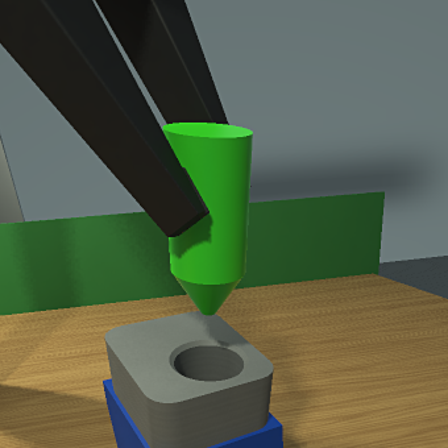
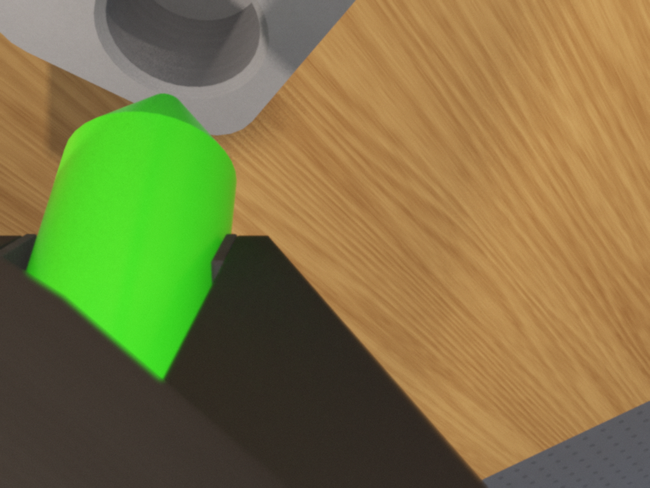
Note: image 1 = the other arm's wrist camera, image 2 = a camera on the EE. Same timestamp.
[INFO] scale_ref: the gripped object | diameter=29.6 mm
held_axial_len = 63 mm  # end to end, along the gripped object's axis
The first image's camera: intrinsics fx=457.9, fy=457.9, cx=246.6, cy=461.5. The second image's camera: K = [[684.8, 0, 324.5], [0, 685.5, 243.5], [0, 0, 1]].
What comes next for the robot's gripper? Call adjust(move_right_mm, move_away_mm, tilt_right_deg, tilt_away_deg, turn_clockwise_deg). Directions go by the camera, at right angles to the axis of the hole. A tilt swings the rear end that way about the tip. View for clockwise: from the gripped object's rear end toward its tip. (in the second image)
adjust(0.4, 0.1, 0, 0, 0)

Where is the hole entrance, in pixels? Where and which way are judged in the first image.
(209, 359)

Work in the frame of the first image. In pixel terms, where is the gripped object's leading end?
(208, 312)

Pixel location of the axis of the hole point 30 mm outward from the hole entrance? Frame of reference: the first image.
(209, 295)

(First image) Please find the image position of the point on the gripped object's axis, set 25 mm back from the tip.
(208, 250)

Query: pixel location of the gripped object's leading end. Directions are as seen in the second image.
(166, 106)

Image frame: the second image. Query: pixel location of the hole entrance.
(182, 33)

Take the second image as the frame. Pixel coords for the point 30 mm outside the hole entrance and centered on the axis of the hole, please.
(162, 133)

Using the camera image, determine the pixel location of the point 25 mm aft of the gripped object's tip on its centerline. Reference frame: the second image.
(145, 206)

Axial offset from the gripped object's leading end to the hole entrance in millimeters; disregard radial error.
22.8 mm

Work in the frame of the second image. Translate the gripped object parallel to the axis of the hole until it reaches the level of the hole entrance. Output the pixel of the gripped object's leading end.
(181, 32)

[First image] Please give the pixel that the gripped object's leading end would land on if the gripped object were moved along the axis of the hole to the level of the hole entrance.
(208, 359)
